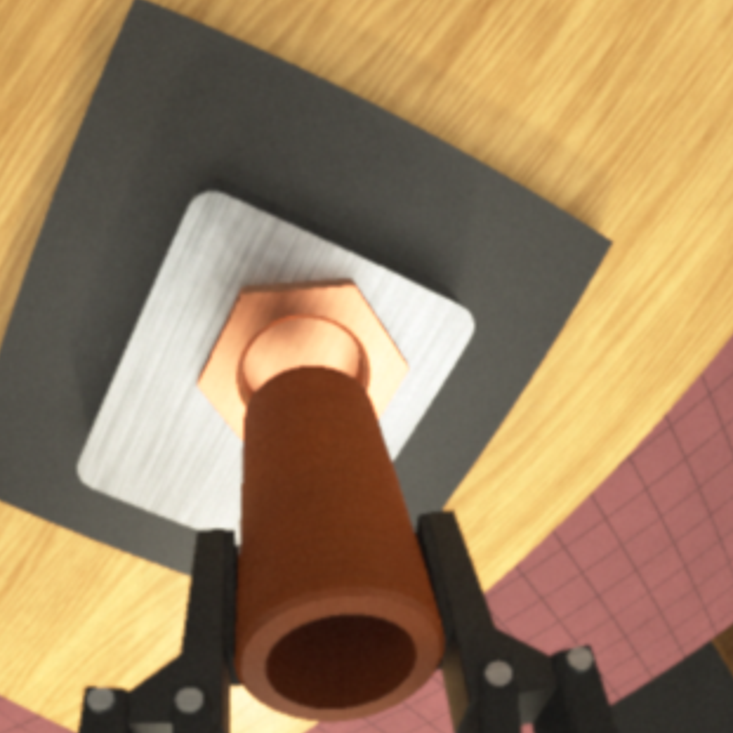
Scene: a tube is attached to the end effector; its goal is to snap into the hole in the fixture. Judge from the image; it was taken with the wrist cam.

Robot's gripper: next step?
It's lined up and straight, so guide it straight in.
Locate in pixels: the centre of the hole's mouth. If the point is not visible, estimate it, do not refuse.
(304, 378)
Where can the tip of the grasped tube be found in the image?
(309, 425)
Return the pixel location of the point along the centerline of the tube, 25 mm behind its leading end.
(317, 476)
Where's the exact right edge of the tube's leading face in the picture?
(376, 415)
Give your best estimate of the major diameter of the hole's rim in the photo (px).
123 px
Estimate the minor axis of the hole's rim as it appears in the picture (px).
109 px
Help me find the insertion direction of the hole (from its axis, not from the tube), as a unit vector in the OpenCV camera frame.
[0.03, -0.37, 0.93]
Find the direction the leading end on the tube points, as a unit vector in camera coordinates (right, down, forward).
[0.03, -0.37, 0.93]
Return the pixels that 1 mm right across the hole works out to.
3.2
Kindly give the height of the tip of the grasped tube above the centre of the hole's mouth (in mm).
29.2 mm
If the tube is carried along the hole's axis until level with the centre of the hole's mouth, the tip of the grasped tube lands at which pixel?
(303, 379)
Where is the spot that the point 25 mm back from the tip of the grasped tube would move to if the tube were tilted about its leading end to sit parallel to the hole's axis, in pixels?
(317, 476)
